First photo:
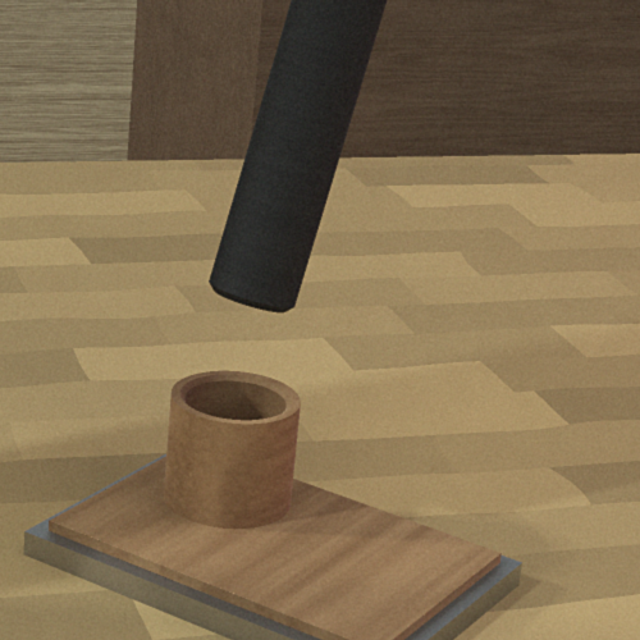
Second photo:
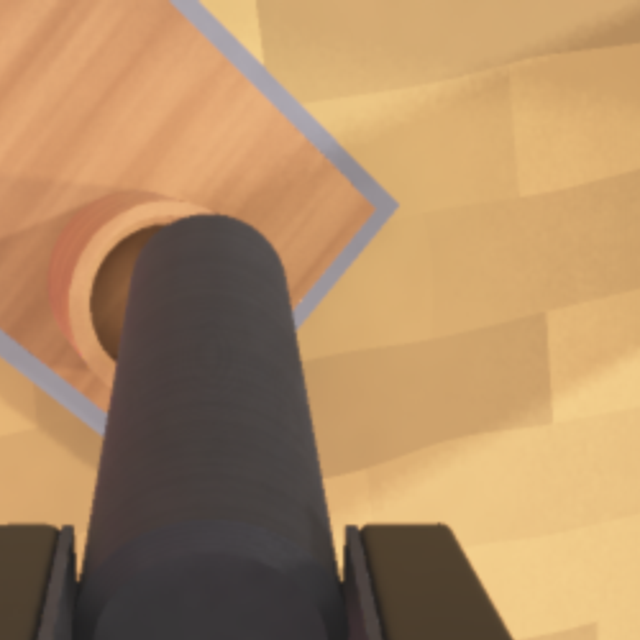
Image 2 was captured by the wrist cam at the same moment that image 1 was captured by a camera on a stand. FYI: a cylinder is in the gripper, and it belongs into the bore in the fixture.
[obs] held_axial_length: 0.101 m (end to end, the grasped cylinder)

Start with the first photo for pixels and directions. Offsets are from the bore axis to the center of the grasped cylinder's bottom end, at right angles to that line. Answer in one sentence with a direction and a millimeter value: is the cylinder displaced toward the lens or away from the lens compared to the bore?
It is displaced 6.9 mm toward the lens.

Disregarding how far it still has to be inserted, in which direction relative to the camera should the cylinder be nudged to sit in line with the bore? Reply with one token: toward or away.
away

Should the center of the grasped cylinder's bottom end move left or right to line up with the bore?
Left

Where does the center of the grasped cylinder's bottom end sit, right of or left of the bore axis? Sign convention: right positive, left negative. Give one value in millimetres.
1.5

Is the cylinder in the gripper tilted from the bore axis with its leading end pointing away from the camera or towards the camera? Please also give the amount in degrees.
Towards, 13°

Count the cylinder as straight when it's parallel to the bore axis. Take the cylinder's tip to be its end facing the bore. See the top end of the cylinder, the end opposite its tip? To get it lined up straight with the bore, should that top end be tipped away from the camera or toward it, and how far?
Toward the camera, 13 degrees.

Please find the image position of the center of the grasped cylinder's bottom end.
(249, 301)

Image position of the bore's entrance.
(236, 396)

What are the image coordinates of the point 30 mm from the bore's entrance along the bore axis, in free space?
(244, 296)

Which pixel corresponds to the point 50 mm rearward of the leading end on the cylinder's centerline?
(302, 122)

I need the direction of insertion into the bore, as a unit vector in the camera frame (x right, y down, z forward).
[-0.09, 0.92, 0.38]

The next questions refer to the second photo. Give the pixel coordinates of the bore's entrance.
(169, 306)

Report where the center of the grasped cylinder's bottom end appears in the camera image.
(208, 289)

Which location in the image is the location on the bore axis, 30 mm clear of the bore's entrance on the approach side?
(208, 333)

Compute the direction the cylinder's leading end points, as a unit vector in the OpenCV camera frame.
[-0.02, -0.52, 0.85]

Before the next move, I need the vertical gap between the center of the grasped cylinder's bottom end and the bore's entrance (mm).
31.4 mm

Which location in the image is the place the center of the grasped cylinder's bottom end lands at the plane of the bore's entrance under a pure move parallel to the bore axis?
(167, 266)

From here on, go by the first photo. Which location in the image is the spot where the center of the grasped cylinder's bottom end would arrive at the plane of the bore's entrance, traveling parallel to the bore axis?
(240, 407)

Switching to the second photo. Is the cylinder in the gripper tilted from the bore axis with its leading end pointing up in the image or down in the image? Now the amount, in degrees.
Up, 10°

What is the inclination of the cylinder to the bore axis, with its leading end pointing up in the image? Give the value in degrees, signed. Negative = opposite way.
10
